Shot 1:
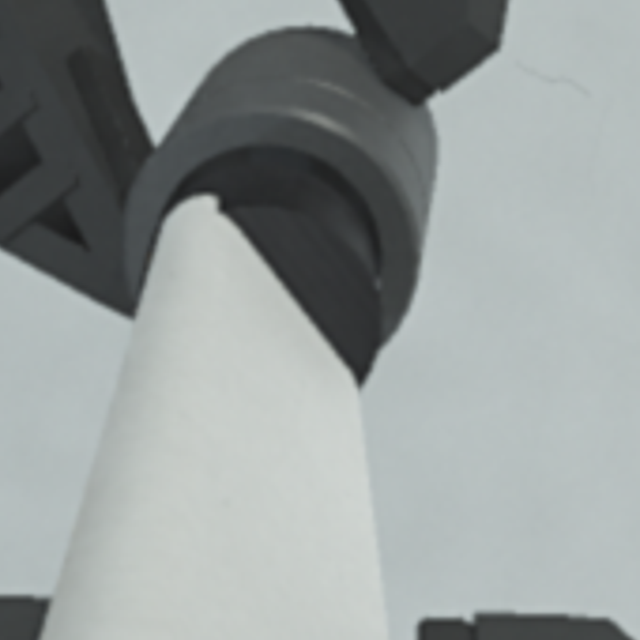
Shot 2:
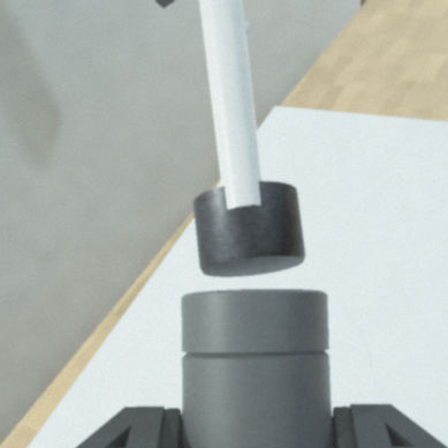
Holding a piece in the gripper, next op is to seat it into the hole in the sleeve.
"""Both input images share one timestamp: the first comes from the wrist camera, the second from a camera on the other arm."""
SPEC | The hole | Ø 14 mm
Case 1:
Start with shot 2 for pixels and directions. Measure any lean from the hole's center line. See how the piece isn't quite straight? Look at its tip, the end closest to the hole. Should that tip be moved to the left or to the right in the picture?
Left
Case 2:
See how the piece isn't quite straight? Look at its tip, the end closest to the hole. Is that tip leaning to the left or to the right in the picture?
Right
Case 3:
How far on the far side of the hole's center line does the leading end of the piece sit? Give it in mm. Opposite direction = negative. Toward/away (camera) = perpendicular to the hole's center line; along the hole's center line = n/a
0
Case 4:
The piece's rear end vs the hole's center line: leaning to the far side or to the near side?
far side
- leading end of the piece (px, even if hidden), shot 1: (260, 271)
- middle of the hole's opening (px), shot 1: (267, 253)
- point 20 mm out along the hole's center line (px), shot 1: (218, 375)
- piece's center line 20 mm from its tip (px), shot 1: (253, 399)
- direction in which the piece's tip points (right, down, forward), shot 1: [0.08, -0.27, 0.96]
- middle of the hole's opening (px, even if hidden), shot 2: (253, 293)
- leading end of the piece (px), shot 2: (253, 267)
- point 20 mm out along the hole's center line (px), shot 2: (250, 140)
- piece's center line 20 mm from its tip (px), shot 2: (236, 119)
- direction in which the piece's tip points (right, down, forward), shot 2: [0.10, 0.98, -0.15]
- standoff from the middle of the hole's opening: 3 mm
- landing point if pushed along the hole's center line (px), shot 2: (253, 293)
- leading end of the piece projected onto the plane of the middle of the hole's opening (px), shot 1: (267, 253)
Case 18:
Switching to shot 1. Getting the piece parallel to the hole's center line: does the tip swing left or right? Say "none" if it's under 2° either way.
right
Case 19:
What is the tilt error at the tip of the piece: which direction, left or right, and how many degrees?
Left, 6°
